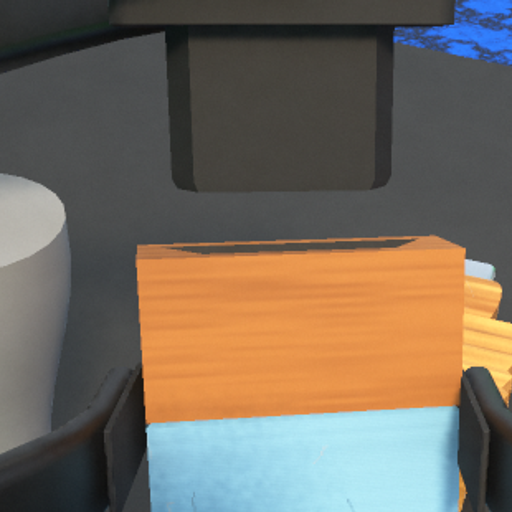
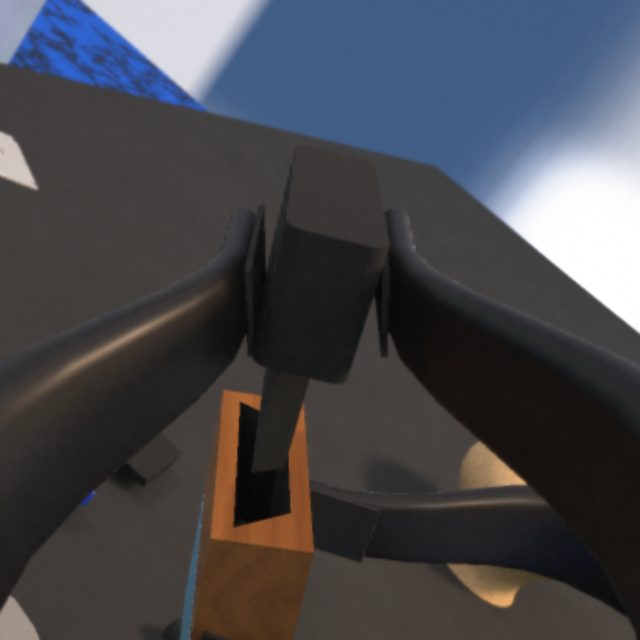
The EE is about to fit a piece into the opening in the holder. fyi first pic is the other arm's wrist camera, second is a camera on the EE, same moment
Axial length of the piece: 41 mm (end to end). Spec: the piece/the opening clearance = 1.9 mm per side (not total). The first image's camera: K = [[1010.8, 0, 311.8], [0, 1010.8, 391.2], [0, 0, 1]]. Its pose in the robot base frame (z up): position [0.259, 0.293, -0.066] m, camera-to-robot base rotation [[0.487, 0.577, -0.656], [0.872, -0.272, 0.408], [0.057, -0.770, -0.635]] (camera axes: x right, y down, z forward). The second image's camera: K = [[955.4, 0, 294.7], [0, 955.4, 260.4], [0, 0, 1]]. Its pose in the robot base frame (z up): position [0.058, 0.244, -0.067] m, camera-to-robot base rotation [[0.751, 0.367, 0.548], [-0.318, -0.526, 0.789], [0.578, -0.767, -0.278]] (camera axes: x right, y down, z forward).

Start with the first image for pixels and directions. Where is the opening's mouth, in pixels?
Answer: [296, 246]
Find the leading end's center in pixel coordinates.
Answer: [283, 189]
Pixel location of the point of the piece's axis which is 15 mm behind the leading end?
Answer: [282, 74]
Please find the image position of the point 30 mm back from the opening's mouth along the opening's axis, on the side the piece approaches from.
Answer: [292, 17]
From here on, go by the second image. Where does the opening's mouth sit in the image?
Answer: [263, 461]
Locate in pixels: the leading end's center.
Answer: [272, 426]
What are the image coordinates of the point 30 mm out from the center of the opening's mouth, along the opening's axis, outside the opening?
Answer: [297, 300]
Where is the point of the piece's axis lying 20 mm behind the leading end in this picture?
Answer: [301, 317]
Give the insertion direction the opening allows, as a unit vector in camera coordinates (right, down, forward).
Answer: [-0.19, 0.92, 0.35]
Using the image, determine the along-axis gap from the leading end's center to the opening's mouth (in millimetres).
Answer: 7.9 mm
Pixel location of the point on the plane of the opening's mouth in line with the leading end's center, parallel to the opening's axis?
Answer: [263, 467]
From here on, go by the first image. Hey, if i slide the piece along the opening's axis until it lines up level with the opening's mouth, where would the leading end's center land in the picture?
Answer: [284, 247]
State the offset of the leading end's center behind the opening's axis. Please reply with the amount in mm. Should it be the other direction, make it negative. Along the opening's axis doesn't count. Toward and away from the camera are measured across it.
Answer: -0.3
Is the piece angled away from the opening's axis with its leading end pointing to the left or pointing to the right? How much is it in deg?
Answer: left, 1°
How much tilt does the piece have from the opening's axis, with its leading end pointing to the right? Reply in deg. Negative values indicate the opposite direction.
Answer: -1
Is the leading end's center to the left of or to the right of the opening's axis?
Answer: left
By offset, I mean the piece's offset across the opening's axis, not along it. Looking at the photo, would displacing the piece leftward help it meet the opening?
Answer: No
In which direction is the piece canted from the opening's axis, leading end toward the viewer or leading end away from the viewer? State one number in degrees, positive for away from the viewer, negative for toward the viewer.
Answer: 3
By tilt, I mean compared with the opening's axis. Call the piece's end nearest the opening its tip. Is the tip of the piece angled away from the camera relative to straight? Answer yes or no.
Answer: yes
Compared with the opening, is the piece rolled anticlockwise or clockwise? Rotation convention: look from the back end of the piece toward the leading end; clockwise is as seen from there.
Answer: clockwise
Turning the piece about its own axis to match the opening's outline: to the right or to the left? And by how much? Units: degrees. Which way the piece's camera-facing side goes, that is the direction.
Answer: right, 4°
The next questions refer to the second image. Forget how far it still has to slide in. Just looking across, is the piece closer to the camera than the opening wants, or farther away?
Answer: closer
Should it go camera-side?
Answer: No.
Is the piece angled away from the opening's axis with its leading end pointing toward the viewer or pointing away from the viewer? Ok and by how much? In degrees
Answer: toward, 1°
